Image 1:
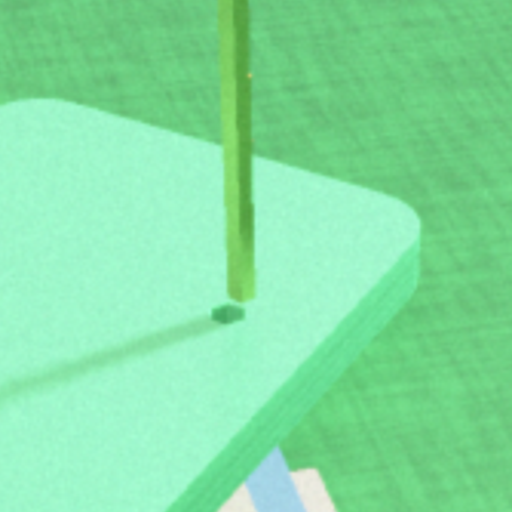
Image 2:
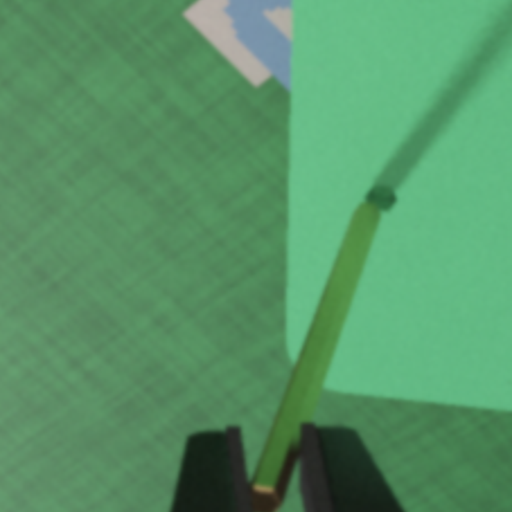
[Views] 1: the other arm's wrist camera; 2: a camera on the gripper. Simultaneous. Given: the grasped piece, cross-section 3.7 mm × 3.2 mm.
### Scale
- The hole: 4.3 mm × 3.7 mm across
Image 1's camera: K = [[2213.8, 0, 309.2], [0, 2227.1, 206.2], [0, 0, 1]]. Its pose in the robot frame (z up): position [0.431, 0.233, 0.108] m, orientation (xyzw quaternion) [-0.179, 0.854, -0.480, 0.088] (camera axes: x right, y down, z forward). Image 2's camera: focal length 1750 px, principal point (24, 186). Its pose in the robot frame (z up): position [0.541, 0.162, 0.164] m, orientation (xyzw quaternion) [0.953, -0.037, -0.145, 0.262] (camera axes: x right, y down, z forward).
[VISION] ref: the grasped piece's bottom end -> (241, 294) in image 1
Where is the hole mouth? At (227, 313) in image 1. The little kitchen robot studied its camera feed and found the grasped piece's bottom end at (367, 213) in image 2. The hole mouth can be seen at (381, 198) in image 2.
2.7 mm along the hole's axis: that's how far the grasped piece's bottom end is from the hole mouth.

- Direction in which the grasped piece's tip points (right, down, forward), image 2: [0.31, -0.38, 0.87]
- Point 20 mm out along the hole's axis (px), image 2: (366, 284)
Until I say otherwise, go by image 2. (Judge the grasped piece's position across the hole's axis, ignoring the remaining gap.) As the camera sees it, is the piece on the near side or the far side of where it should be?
the far side
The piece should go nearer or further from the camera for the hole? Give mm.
Nearer, 0.9 mm.
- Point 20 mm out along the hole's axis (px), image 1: (227, 161)
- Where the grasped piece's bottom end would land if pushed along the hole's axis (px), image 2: (369, 202)
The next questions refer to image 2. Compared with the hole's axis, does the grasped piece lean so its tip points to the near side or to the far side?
Far side
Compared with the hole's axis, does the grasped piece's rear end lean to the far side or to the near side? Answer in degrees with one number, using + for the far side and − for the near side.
-8
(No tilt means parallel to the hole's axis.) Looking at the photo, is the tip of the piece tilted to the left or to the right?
To the right.
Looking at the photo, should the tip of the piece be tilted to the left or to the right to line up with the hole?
To the left.
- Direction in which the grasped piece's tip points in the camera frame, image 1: [0.00, 0.76, 0.65]
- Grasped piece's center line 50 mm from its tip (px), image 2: (300, 399)
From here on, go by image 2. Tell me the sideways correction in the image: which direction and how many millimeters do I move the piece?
Right, 1.4 mm
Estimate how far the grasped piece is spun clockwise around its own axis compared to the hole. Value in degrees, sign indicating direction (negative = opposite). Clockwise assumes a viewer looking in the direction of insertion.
0
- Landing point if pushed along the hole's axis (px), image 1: (241, 313)
